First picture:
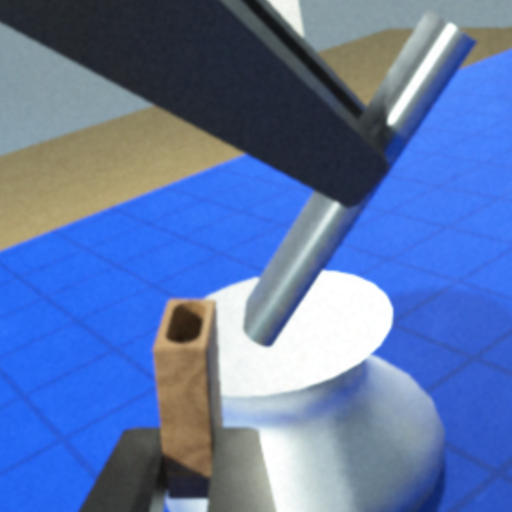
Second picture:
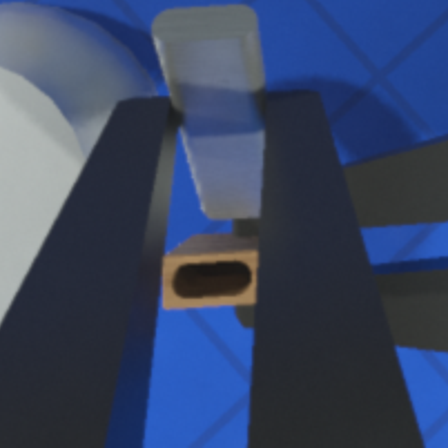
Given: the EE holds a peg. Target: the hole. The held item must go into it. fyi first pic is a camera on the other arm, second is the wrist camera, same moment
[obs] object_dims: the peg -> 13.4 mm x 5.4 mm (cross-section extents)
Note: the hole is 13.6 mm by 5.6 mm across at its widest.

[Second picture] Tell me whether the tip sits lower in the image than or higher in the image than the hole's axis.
higher
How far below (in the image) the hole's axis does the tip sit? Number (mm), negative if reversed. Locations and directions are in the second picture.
-12.4
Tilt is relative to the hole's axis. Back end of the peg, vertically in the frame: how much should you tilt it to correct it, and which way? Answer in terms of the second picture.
30°, down
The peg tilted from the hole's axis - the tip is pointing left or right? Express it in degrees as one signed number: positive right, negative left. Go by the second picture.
+1
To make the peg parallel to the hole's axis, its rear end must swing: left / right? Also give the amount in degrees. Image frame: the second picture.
1 deg right
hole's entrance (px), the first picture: [186, 321]
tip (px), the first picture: [259, 321]
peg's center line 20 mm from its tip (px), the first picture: [327, 216]
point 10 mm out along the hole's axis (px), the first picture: [182, 265]
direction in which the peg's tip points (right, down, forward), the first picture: [-0.50, 0.77, 0.40]
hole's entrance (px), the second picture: [211, 279]
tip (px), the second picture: [242, 202]
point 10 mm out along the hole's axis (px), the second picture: [202, 290]
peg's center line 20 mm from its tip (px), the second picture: [229, 142]
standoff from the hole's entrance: 3.3 mm
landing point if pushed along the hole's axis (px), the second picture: [244, 201]
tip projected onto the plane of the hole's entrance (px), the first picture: [259, 340]
